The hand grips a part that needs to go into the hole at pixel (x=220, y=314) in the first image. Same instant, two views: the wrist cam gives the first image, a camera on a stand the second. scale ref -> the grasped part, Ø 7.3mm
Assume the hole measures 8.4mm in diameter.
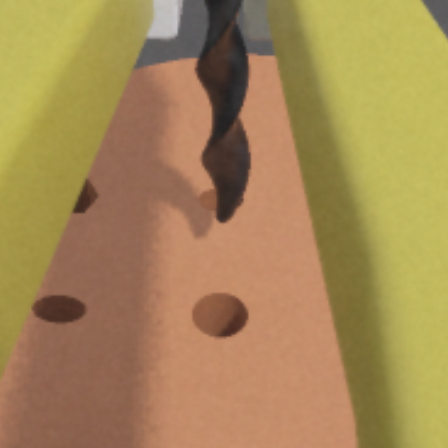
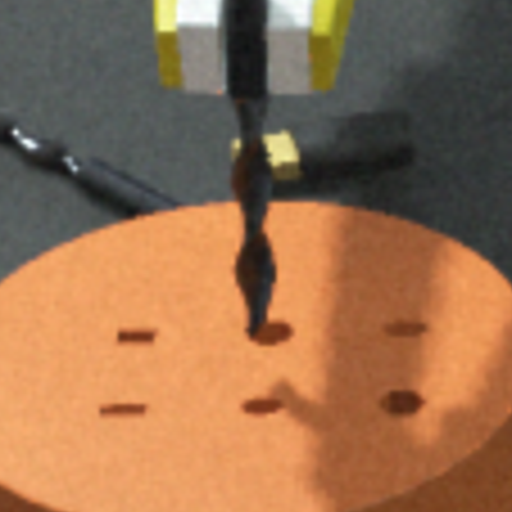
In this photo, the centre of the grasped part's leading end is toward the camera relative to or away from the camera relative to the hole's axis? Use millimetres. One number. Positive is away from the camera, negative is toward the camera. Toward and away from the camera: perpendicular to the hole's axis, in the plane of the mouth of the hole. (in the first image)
13

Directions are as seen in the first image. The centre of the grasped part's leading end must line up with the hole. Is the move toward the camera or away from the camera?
toward

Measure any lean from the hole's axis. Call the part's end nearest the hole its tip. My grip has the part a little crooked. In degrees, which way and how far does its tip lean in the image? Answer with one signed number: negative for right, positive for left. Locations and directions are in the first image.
-3°

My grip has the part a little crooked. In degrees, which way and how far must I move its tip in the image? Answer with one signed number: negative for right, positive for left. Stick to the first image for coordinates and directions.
3°

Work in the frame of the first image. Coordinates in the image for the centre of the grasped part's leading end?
(227, 205)

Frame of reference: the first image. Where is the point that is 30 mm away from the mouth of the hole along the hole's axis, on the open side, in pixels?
(224, 188)

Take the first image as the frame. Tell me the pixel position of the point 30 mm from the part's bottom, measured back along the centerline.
(221, 63)

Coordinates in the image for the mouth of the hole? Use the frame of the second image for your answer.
(270, 332)

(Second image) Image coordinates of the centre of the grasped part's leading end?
(256, 324)

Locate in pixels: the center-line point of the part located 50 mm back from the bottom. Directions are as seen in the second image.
(247, 70)

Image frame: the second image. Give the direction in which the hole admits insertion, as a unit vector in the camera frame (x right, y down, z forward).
[0.07, 0.84, 0.54]

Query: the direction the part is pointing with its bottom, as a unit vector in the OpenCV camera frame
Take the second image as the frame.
[0.02, 0.84, 0.55]

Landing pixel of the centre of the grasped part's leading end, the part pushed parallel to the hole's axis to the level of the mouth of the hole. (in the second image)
(261, 374)

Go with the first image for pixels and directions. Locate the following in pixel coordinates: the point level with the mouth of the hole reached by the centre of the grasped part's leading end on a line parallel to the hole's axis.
(225, 246)
